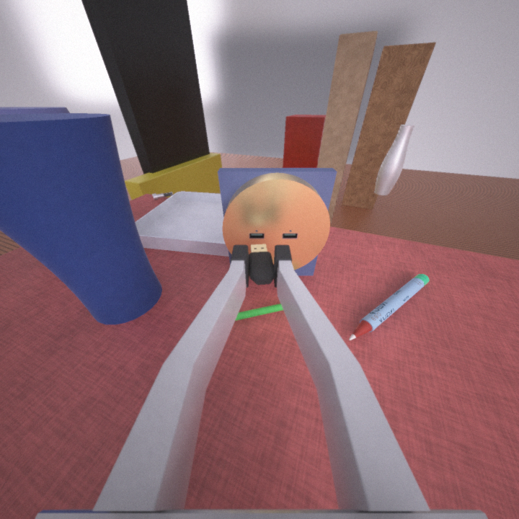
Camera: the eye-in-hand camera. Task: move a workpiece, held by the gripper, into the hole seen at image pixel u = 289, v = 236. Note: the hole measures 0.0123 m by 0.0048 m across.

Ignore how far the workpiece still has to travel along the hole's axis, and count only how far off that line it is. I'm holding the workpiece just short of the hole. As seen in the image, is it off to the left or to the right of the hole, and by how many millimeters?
To the left, 27.0 mm

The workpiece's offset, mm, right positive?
-27.0 mm

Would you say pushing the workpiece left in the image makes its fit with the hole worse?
Yes

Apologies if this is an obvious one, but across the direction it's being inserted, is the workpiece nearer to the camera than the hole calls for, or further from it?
nearer

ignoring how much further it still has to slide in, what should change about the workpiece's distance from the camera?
make it farther

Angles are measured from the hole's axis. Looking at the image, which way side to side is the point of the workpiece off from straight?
Left

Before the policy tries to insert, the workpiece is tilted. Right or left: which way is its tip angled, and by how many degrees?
Left, 6 degrees

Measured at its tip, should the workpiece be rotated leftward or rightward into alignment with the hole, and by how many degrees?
Rightward, 6°
